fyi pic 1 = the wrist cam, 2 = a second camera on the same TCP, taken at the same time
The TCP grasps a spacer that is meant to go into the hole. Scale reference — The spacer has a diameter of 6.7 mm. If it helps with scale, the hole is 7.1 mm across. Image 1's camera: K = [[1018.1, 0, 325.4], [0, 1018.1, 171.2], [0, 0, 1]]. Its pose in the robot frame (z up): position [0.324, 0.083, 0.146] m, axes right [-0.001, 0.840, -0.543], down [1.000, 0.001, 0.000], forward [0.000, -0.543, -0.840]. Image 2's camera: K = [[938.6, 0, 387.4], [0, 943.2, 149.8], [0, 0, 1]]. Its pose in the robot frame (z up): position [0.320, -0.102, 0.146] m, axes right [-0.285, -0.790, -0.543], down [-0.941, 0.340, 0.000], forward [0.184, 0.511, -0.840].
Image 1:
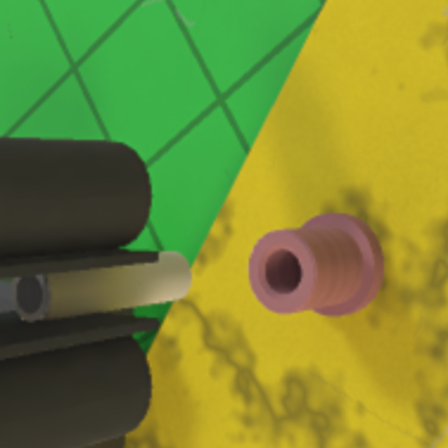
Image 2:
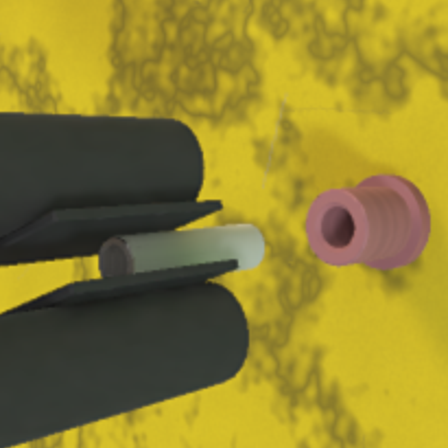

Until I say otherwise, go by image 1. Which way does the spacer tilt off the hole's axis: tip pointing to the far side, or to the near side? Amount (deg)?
0.0 degrees
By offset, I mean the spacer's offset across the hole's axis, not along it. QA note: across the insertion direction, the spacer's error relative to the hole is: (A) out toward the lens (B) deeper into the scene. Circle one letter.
B
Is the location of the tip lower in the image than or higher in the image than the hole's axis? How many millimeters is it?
1.6 mm higher
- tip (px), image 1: [172, 275]
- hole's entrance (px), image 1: [280, 272]
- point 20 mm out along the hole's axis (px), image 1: [196, 284]
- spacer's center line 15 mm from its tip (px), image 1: [91, 286]
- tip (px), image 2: [247, 246]
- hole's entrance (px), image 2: [335, 227]
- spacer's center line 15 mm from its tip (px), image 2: [172, 256]
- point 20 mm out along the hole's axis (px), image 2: [257, 236]
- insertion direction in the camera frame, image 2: [0.54, 0.00, 0.84]
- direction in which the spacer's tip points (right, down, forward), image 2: [0.54, 0.00, 0.84]
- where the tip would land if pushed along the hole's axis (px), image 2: [341, 234]
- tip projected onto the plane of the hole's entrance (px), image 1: [275, 262]
